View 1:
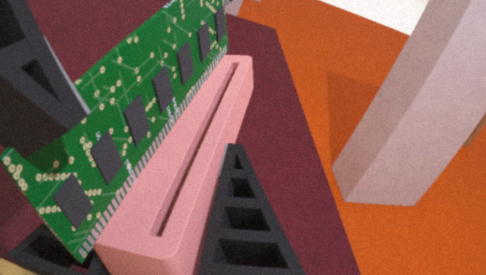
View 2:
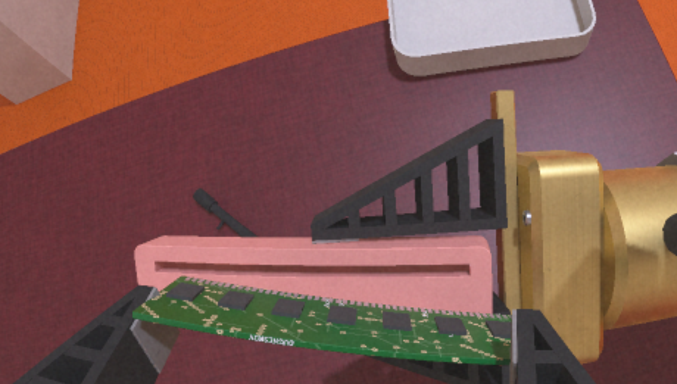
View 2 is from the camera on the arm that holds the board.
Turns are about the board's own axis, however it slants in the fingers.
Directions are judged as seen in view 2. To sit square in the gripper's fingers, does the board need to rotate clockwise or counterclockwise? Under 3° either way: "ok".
counterclockwise

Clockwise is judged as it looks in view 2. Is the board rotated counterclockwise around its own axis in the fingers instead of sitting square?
no
